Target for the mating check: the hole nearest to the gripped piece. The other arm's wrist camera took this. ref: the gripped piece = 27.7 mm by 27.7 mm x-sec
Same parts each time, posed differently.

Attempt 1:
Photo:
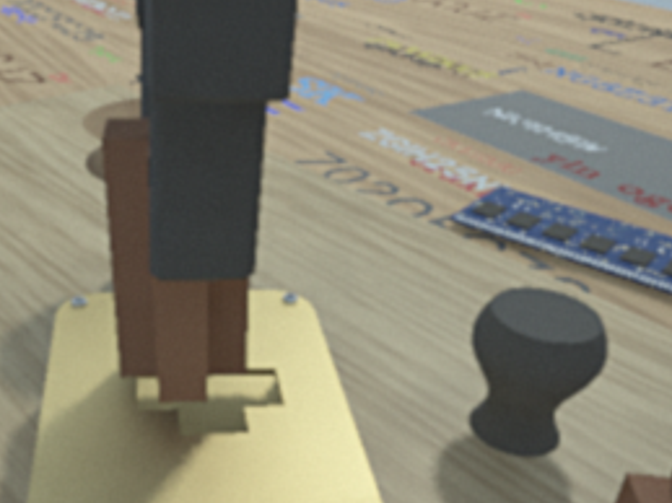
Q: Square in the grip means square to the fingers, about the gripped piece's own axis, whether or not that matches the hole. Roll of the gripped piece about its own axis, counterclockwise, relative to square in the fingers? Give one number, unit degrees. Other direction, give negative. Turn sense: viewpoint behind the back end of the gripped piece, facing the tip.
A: -5

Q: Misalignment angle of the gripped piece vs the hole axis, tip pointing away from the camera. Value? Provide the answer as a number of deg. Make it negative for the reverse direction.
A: 2

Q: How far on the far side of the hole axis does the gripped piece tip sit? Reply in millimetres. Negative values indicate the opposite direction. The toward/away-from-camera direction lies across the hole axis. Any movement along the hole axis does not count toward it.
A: 4

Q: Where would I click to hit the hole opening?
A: (209,387)

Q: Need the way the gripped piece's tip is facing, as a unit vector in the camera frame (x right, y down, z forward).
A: [0.00, 0.83, 0.55]

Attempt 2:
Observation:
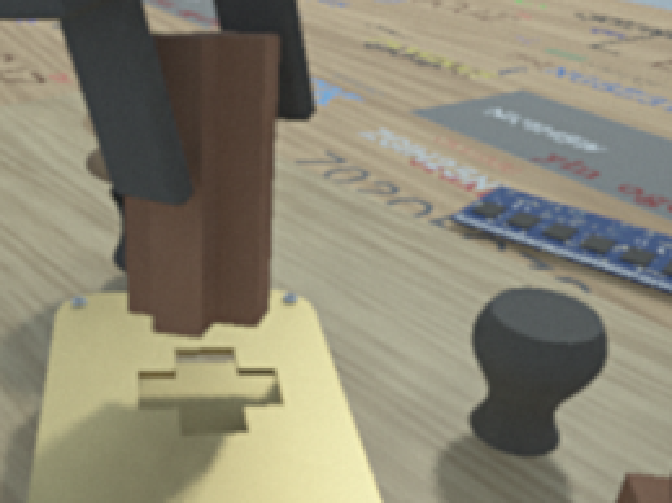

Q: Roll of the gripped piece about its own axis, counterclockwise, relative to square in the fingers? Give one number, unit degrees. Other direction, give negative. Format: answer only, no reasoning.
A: 26

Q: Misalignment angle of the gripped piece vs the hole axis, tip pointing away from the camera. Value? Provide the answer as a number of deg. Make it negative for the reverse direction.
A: -11

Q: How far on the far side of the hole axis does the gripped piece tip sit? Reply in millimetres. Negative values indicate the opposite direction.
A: 0

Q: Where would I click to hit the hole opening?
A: (209,387)

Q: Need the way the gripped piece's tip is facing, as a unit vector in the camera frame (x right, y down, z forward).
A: [0.00, 0.93, 0.36]
